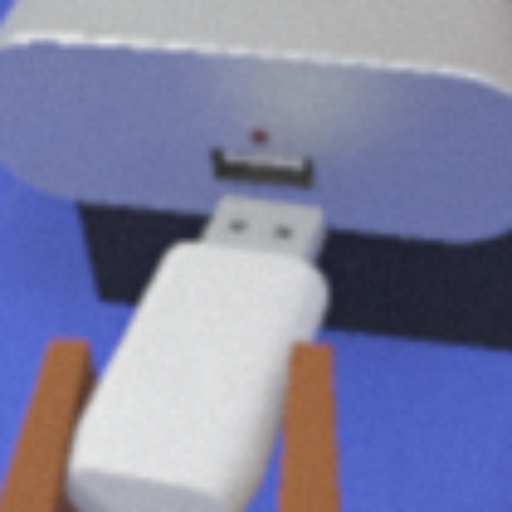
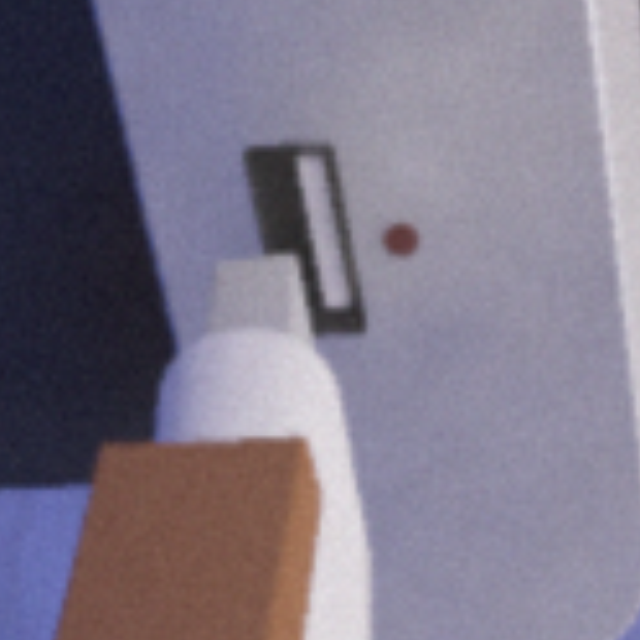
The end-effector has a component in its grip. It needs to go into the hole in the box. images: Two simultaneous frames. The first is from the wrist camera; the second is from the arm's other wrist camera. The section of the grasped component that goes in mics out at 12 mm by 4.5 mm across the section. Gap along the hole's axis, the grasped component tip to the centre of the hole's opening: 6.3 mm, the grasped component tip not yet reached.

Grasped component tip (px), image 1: (274, 216)
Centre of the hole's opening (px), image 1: (262, 169)
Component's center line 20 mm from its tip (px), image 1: (225, 325)
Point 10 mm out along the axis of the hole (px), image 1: (242, 227)
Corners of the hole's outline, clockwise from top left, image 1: (209, 148), (313, 158), (314, 190), (213, 180)
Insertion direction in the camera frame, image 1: [0.15, -0.75, 0.64]
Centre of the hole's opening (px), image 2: (306, 242)
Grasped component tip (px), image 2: (272, 351)
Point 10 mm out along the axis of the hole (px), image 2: (279, 348)
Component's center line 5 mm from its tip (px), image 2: (270, 402)
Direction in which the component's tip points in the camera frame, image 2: [-0.10, -0.61, 0.79]
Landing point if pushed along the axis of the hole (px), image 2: (289, 285)
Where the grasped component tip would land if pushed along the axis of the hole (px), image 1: (285, 180)
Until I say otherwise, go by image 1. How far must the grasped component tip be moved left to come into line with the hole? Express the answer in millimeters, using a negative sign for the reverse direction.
3.0
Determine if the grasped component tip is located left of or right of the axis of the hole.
Right
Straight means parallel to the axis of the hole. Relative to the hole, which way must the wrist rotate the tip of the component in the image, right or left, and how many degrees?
Left, 5 degrees
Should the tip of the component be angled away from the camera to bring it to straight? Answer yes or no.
no
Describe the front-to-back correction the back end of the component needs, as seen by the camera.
Leaning away from the camera
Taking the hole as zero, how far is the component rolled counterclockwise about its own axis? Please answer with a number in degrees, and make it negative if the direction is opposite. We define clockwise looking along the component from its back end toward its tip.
0
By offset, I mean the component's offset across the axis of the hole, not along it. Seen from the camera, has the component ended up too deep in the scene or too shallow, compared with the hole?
Too deep
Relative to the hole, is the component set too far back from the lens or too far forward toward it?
Too far back from the lens, 0.6 mm.
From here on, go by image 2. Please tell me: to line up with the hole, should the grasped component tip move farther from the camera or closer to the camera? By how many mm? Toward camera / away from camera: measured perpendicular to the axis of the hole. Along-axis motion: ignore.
3.1 mm closer
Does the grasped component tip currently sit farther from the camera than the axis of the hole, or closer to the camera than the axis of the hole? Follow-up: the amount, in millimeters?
3.1 mm farther
